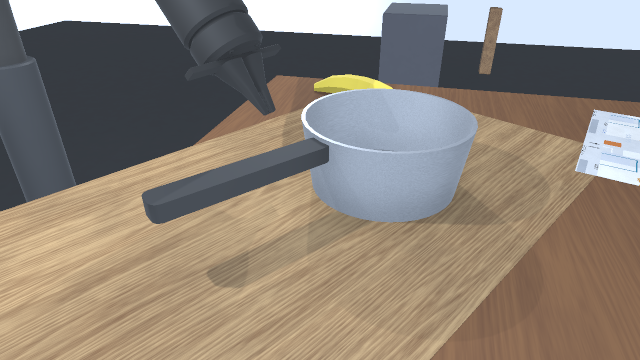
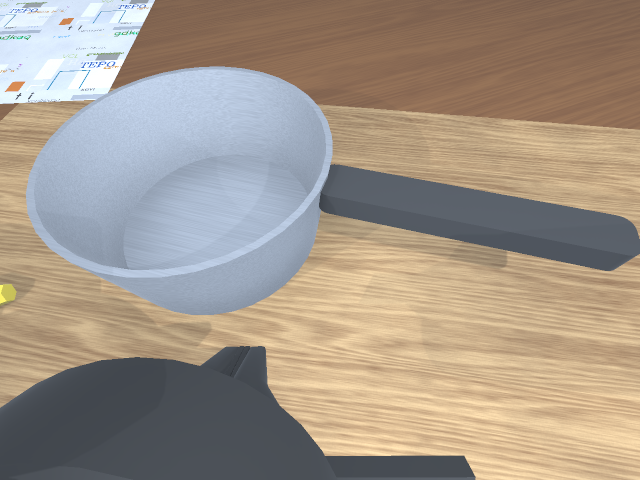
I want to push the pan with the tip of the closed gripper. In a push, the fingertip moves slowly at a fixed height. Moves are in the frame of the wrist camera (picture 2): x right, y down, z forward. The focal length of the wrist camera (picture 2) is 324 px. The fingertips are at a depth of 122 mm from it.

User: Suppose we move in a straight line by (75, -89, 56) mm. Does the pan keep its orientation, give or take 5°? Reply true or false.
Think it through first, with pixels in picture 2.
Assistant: The push goes from (245, 350) to (405, 154).
In picture 2, it goes mostly up.
The center of mass is at (222, 201). Projected to the push's height, it's at (206, 160).
The push's line passes right of the center of mass.
Pushing up, right of the center of mass, turns it counterclockwise.
Answer: false

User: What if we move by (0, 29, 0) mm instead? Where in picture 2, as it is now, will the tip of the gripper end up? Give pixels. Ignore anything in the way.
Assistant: (245, 428)

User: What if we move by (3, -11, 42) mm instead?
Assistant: (270, 301)
